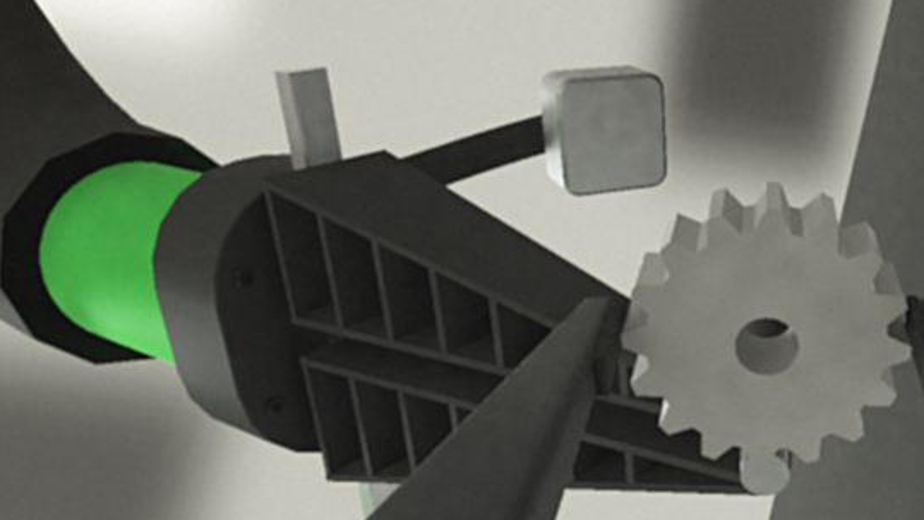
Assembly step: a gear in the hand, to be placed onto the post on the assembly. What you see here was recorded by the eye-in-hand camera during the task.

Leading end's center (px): [766, 311]
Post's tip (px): [764, 475]
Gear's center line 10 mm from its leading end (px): [766, 339]
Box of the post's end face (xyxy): [740, 454, 789, 495]
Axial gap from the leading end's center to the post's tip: 11 mm
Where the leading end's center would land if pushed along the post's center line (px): [766, 286]
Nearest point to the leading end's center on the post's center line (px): [765, 509]
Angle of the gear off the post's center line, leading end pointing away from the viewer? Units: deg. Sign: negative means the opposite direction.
-2.0
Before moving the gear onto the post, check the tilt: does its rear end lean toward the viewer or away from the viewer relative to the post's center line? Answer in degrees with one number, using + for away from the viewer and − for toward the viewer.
2.0
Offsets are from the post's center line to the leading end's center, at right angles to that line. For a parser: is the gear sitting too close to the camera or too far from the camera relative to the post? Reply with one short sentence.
It is too close to the camera.
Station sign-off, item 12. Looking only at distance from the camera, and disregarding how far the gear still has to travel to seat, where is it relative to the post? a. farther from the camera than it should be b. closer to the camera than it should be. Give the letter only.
b
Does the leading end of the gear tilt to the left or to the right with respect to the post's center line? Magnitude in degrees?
0.1 degrees right
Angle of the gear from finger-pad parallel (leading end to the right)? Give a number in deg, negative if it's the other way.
0.0
